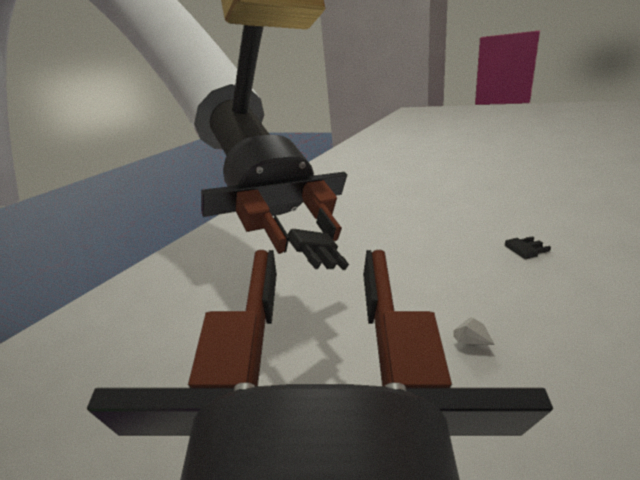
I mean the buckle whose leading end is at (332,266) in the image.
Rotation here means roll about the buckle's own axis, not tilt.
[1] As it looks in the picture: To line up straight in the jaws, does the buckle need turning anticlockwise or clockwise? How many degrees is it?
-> Anticlockwise, 21.9 deg

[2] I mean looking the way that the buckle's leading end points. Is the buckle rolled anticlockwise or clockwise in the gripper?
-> Anticlockwise

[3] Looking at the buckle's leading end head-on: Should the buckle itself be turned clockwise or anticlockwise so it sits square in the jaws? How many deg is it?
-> Anticlockwise, 21.9 deg
